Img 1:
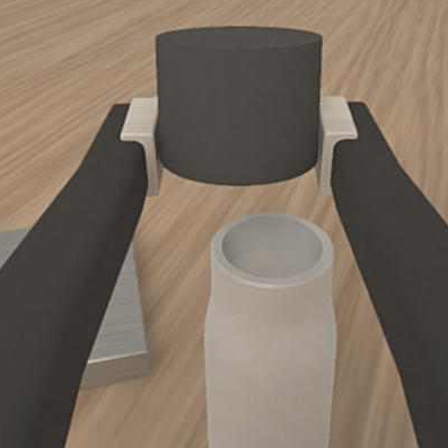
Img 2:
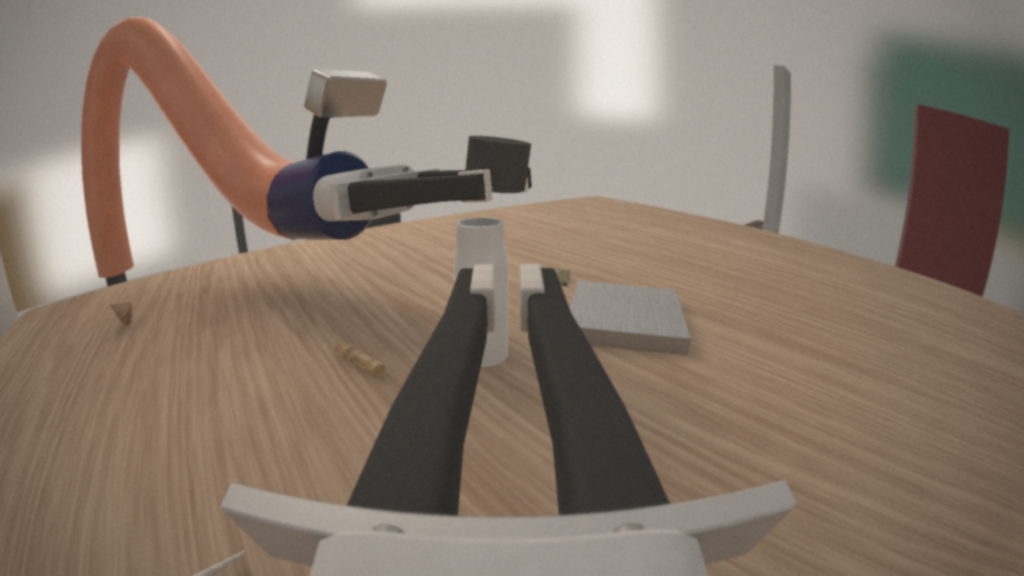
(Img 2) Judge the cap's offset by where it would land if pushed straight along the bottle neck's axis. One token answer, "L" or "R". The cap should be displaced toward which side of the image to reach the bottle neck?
L

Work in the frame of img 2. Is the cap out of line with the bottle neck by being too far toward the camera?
No

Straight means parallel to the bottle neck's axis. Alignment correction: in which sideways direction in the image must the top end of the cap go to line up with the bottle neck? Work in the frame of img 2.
Left

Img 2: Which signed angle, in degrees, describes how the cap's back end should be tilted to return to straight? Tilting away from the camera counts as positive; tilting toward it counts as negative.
+5°

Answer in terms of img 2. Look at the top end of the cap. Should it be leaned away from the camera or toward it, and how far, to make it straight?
Away from the camera, 5 degrees
